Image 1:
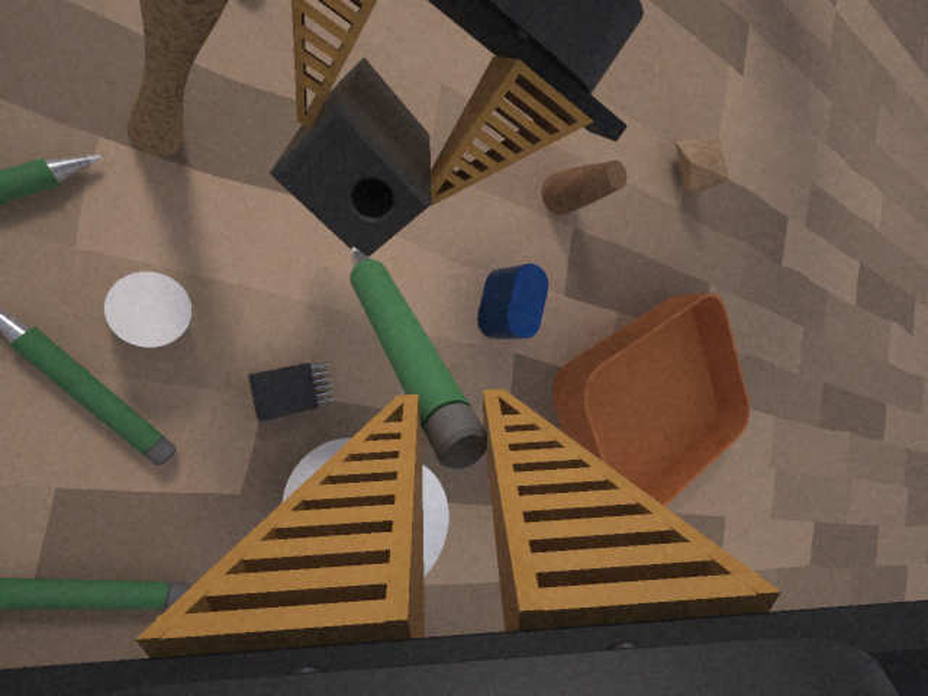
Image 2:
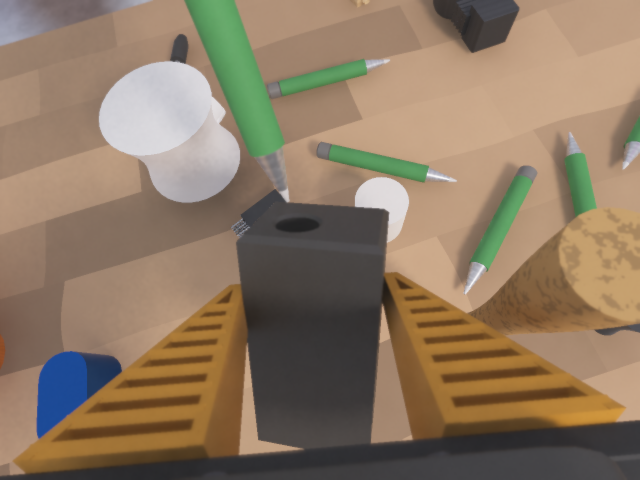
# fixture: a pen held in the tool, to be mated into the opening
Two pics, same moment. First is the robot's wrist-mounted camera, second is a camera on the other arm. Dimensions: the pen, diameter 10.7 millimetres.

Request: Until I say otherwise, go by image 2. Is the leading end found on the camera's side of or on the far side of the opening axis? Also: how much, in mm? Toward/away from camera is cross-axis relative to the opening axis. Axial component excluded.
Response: 16.7 mm to the far side

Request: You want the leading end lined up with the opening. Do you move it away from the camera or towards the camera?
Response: Towards

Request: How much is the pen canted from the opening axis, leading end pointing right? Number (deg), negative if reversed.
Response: 16

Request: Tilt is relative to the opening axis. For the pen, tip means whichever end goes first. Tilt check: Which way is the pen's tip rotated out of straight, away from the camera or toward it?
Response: The tip is rotated 10° away from the camera.
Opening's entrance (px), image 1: (372, 200)
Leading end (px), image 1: (353, 248)
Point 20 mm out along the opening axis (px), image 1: (366, 228)
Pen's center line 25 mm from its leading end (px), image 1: (375, 287)
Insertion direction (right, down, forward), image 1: [-0.06, -0.60, 0.80]
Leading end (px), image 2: (287, 201)
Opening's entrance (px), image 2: (297, 222)
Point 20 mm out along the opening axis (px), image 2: (294, 147)
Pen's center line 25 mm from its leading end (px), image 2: (258, 125)
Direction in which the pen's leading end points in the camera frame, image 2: [0.27, 0.77, 0.58]
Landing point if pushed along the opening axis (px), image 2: (287, 202)
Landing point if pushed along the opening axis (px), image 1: (353, 248)
